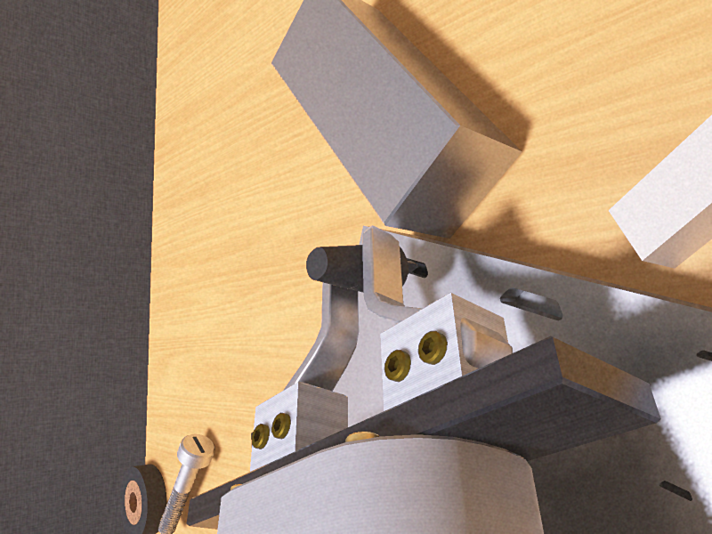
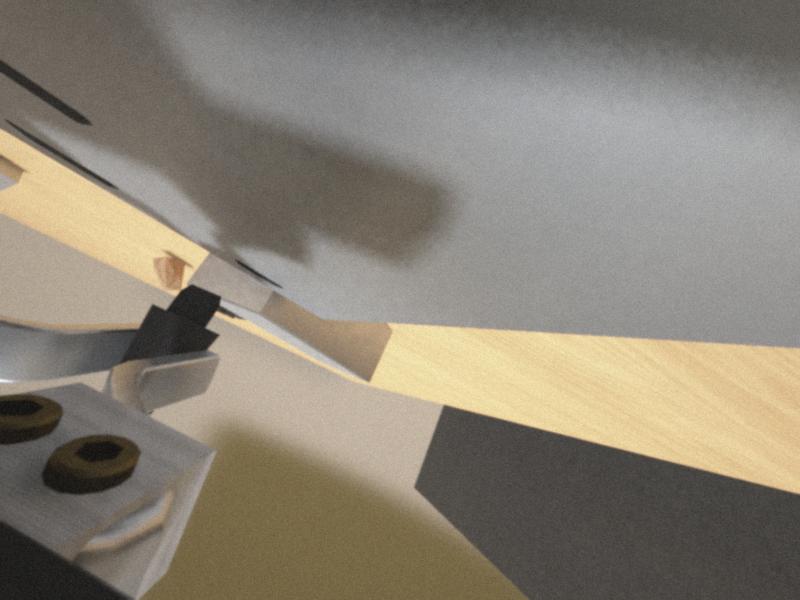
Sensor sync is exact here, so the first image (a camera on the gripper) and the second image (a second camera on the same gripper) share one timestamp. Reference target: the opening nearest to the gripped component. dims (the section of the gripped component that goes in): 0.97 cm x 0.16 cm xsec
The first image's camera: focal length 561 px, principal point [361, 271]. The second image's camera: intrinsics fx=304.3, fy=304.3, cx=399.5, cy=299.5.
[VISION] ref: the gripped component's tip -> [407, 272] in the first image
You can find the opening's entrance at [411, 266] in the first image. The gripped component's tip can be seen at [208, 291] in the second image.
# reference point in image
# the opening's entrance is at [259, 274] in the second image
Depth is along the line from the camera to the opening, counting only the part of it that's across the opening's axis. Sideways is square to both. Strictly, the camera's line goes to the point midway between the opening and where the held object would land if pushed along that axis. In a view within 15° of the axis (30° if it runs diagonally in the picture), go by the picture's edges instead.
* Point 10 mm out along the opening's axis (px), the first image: [384, 263]
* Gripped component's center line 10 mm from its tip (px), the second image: [177, 334]
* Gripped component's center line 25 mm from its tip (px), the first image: [327, 264]
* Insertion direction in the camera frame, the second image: [0.40, -0.86, 0.33]
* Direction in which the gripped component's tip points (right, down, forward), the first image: [0.73, 0.07, 0.68]

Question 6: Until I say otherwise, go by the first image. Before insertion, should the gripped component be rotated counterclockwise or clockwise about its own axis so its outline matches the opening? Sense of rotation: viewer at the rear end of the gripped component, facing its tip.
Clockwise
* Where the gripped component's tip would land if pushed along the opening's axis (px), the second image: [231, 257]

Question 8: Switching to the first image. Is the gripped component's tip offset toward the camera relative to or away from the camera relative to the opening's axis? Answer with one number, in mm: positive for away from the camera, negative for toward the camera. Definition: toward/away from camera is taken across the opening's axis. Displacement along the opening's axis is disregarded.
-6

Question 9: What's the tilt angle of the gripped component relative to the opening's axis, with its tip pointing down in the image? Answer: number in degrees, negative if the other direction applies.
-1
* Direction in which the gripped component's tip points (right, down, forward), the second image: [0.39, -0.86, 0.34]
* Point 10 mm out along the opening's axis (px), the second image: [234, 312]
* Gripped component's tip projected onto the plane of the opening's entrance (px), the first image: [429, 274]

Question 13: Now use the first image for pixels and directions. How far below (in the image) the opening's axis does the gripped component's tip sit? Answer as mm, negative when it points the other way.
2

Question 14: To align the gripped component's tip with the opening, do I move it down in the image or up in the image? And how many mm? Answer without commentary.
Up, 2 mm
